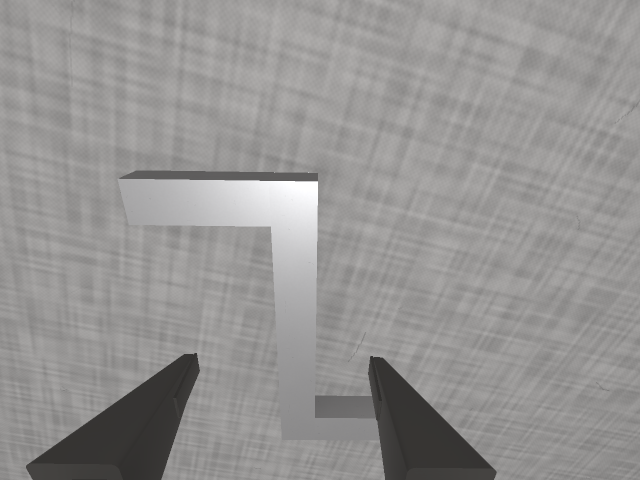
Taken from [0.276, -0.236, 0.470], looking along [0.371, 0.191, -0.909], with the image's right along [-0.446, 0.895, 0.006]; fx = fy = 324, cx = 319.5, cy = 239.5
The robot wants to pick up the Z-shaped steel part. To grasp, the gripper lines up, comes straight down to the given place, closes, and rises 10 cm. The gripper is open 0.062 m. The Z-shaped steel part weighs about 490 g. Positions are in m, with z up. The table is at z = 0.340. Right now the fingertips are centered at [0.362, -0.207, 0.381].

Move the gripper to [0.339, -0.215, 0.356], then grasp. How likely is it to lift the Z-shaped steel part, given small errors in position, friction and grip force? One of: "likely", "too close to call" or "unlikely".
unlikely

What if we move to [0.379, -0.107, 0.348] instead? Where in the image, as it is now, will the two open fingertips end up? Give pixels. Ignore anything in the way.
[390, 397] and [505, 399]
